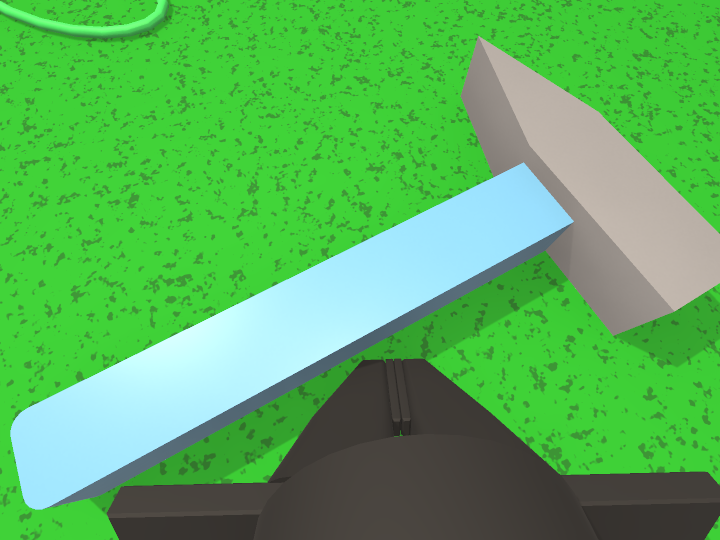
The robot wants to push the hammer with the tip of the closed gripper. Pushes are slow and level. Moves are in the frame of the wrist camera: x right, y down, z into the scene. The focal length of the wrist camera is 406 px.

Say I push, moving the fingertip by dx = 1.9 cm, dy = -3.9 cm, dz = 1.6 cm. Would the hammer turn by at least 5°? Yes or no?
Yes

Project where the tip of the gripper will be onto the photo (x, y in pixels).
(446, 239)

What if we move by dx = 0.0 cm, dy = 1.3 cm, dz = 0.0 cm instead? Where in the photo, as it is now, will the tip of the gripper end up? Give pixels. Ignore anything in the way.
(393, 409)
